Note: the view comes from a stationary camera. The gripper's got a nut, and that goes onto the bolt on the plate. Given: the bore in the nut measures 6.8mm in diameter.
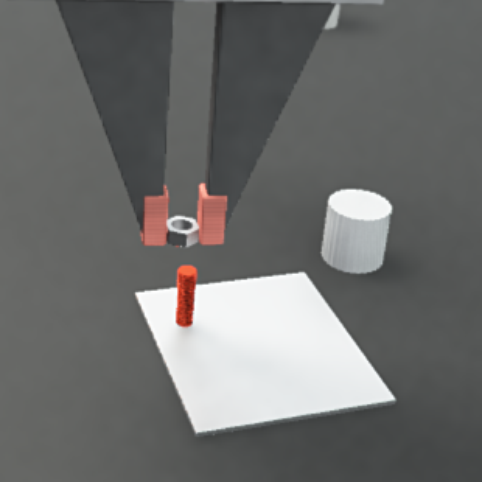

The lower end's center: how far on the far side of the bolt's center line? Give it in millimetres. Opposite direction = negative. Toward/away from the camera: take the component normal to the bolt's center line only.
-1

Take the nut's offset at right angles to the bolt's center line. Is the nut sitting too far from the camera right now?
No
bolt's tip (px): (187, 270)
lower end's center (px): (180, 239)
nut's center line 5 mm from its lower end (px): (182, 225)
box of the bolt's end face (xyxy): [178, 265, 196, 275]
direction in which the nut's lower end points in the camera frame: [-0.09, 0.89, 0.45]
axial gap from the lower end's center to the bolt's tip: 12 mm
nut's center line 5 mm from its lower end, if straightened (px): (181, 225)
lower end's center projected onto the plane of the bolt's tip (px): (178, 272)
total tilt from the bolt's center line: 2°
